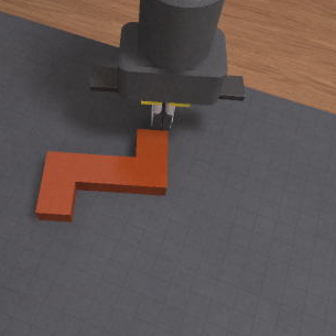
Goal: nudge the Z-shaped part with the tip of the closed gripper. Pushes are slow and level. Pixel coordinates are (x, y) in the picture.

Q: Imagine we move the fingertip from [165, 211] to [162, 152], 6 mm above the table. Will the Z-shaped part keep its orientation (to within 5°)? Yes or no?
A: No
